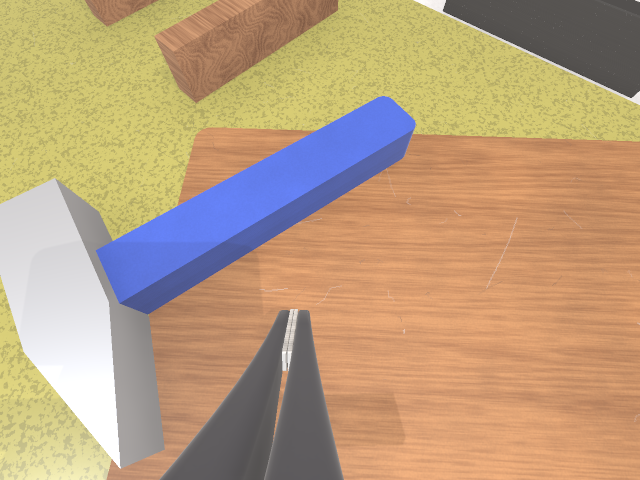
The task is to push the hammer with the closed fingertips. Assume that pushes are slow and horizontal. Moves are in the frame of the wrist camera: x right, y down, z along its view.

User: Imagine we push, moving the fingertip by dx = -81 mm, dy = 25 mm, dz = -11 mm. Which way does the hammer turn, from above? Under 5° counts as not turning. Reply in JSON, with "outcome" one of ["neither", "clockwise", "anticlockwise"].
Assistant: {"outcome": "clockwise"}
